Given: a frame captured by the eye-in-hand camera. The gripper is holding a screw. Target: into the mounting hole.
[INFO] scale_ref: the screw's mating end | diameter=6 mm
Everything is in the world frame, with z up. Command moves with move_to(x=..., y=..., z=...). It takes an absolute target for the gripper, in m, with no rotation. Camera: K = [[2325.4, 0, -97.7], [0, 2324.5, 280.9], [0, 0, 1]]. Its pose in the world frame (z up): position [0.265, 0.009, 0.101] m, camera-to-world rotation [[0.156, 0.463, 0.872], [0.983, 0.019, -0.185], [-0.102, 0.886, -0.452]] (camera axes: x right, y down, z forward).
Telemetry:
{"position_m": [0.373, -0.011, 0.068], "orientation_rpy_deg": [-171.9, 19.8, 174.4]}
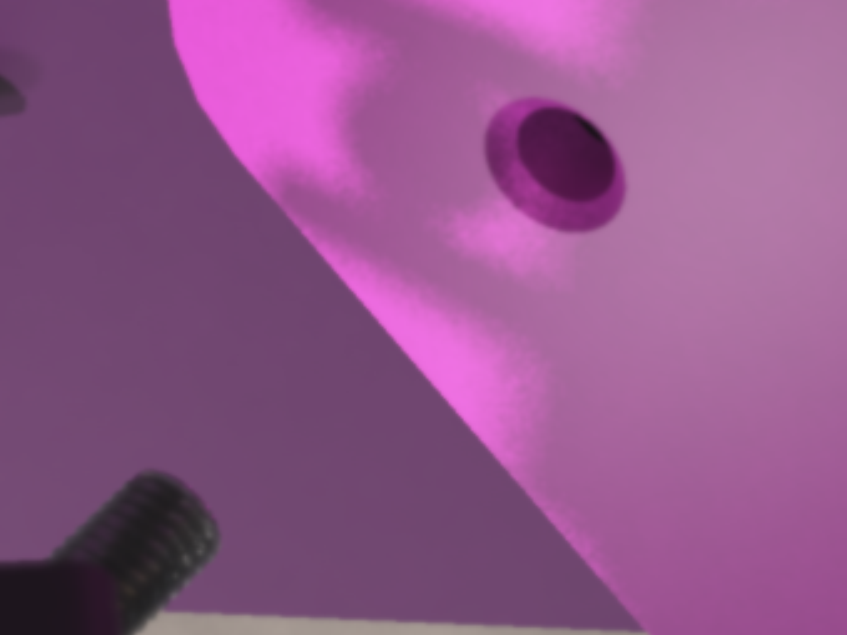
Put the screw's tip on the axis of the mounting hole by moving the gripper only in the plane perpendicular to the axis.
move_to(x=0.373, y=-0.010, z=0.068)
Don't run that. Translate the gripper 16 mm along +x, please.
move_to(x=0.389, y=-0.011, z=0.068)
